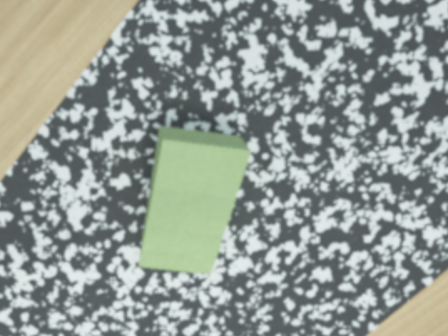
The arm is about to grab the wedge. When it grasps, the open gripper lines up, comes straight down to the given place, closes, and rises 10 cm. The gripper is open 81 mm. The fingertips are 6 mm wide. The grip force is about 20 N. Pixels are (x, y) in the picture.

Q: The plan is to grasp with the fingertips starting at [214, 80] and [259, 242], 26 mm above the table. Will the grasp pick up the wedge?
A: No.
